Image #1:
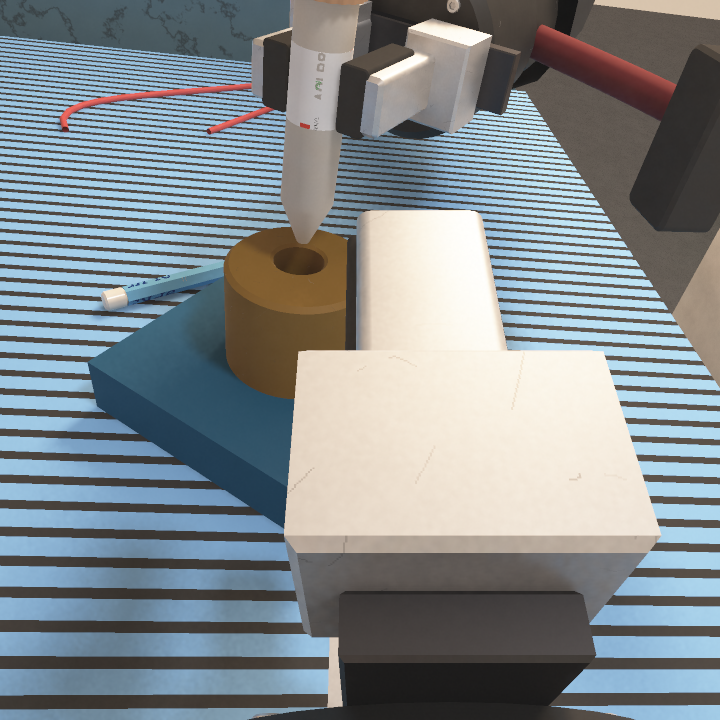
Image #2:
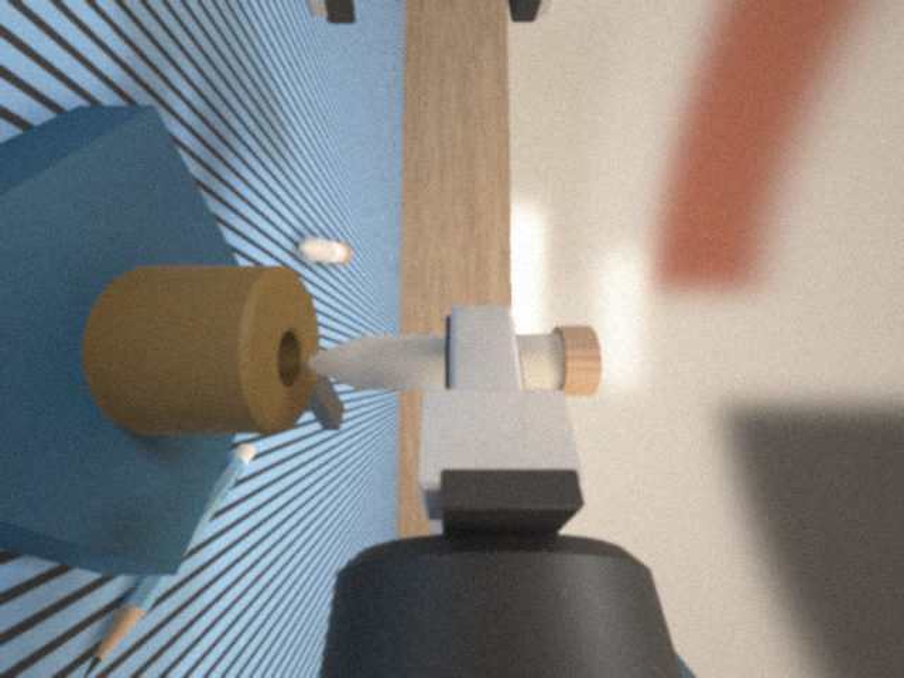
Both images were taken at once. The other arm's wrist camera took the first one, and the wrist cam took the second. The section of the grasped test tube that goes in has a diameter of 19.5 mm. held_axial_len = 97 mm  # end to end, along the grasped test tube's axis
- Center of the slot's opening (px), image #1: (299, 258)
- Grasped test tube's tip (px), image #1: (302, 240)
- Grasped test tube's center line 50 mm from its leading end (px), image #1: (315, 112)
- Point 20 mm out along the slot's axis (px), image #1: (302, 212)
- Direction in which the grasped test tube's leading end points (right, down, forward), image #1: [-0.15, 0.73, 0.66]
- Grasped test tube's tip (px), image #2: (311, 363)
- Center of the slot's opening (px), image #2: (292, 359)
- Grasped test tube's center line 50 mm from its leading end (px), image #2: (453, 362)
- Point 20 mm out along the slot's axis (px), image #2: (348, 359)
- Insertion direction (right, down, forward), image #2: [-1.00, 0.00, 0.00]
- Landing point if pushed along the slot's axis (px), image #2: (291, 363)
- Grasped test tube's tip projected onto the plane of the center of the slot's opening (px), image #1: (301, 256)
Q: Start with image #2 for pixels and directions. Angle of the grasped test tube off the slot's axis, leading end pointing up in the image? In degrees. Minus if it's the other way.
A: -1
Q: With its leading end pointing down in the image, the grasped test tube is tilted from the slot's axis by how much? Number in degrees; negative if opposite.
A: 1
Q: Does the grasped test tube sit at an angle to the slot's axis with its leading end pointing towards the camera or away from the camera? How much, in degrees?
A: Away, 2°
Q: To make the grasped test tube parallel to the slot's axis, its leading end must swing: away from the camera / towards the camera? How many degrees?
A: Towards, 2°
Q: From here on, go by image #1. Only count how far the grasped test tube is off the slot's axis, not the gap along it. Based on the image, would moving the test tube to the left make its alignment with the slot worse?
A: No
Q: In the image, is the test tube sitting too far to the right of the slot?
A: Yes
